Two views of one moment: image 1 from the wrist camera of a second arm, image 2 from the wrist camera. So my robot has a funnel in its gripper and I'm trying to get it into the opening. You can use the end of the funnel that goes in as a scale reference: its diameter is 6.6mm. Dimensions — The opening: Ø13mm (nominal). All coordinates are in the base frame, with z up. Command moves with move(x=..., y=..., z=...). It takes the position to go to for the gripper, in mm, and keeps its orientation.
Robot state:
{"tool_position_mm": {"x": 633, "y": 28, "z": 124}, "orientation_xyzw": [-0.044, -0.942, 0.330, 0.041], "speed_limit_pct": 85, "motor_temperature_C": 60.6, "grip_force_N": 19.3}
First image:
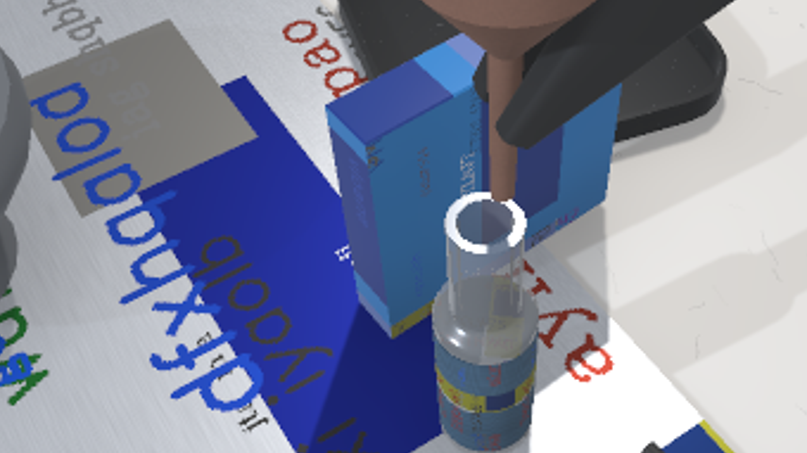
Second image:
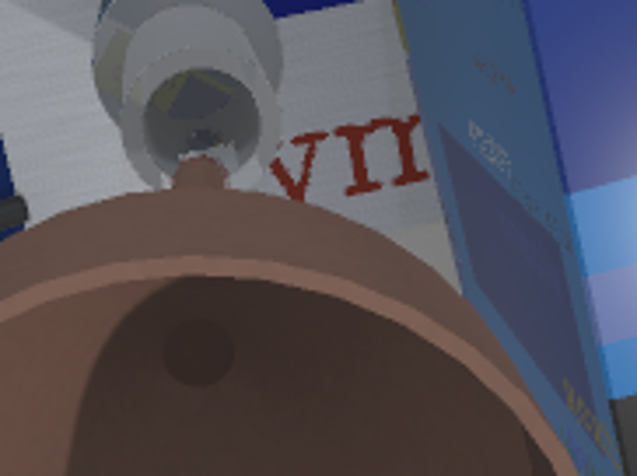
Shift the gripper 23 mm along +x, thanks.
move(x=656, y=28, z=124)

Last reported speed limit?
85%
